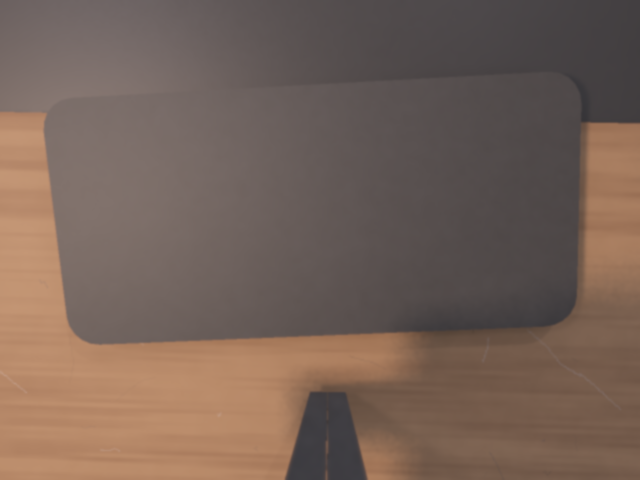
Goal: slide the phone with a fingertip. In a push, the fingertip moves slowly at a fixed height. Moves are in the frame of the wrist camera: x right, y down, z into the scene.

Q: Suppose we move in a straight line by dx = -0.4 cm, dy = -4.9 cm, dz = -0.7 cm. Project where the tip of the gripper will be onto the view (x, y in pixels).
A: (314, 247)

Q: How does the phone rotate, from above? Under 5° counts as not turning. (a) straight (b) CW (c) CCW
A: a
